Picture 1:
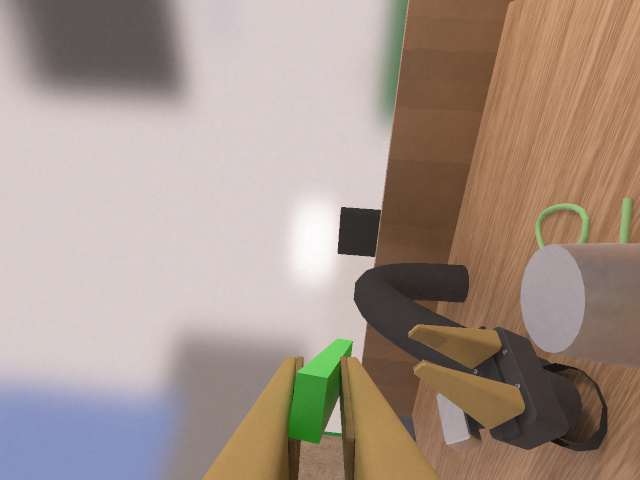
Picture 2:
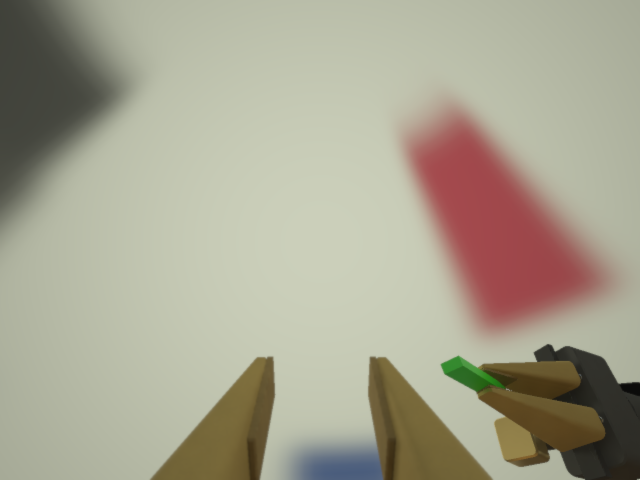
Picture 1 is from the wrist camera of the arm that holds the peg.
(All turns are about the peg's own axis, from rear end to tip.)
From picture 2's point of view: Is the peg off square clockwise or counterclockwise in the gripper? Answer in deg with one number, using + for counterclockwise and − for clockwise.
+8
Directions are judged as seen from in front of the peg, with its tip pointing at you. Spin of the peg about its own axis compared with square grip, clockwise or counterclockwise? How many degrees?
Counterclockwise, 8°
